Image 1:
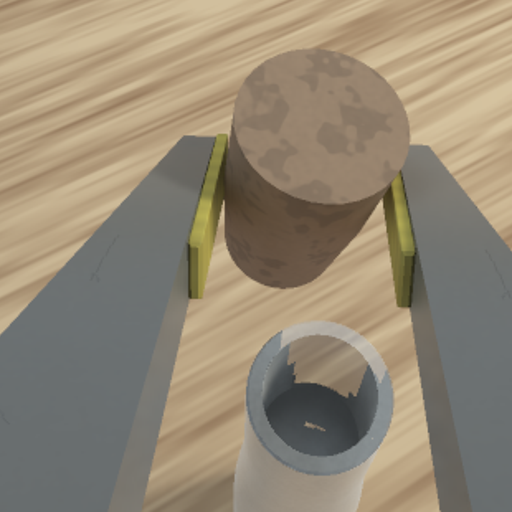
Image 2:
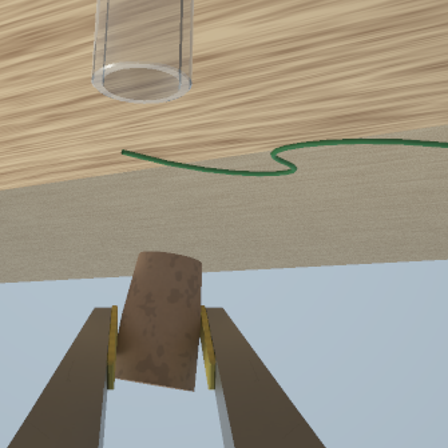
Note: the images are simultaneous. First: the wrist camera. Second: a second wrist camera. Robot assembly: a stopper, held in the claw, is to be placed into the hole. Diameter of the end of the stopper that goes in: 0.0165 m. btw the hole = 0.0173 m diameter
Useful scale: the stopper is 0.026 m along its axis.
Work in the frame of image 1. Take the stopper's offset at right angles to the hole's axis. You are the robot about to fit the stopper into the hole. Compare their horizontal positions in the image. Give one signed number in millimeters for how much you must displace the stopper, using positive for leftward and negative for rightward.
-8.6 mm
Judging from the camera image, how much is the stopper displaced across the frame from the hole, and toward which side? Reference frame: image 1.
8.6 mm toward the left
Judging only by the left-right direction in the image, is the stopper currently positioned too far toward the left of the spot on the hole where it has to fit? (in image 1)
Yes
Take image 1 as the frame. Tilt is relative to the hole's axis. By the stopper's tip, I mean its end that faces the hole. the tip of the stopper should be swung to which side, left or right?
right
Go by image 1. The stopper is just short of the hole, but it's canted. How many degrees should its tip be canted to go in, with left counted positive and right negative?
-7°
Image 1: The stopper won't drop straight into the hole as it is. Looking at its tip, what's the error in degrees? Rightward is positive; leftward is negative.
-7°
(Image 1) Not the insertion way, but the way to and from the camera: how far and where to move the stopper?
6.5 mm closer to the camera
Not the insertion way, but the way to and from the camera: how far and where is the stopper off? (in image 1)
6.5 mm too far from the camera
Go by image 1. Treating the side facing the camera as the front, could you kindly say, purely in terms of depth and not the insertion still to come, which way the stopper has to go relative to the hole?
Toward the front
